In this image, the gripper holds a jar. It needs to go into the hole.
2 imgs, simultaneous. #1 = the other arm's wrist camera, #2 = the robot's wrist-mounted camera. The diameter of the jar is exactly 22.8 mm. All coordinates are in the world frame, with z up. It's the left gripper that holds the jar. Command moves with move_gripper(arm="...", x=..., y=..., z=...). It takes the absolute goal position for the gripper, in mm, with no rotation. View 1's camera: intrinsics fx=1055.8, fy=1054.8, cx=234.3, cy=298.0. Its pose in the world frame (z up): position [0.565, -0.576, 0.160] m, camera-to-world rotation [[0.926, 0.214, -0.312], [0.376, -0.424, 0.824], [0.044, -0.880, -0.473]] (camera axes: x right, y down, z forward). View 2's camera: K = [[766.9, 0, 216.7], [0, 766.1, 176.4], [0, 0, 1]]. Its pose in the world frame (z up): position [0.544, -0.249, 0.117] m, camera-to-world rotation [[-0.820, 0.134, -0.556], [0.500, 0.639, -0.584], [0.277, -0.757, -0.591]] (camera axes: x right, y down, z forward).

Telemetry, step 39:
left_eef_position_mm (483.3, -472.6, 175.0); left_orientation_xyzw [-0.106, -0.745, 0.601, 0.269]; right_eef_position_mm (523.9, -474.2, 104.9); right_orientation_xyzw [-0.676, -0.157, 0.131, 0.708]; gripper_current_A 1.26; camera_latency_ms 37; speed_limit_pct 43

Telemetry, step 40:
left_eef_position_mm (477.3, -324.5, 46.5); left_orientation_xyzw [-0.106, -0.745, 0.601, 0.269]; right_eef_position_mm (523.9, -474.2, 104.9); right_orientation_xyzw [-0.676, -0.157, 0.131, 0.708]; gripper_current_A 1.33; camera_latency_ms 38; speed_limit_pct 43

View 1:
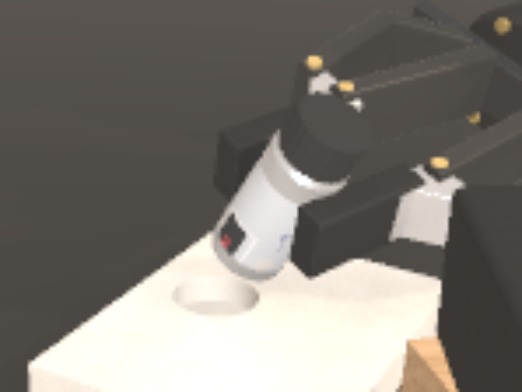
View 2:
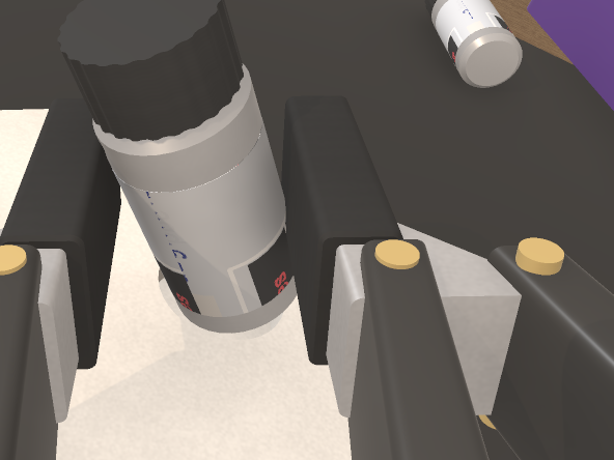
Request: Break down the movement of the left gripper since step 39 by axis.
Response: (-6.0, 148.1, -128.5)
